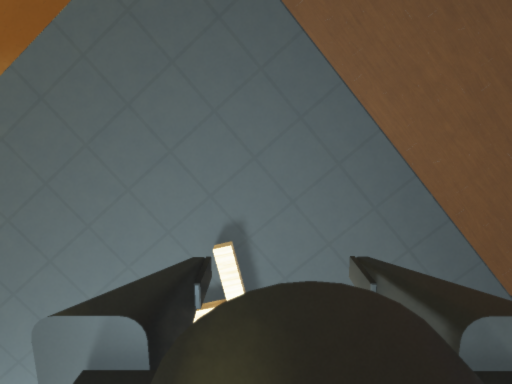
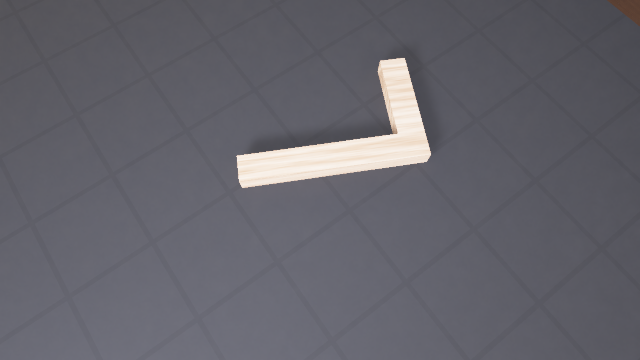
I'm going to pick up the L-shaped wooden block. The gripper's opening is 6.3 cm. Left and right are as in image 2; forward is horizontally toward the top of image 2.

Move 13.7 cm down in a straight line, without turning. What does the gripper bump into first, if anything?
Nothing
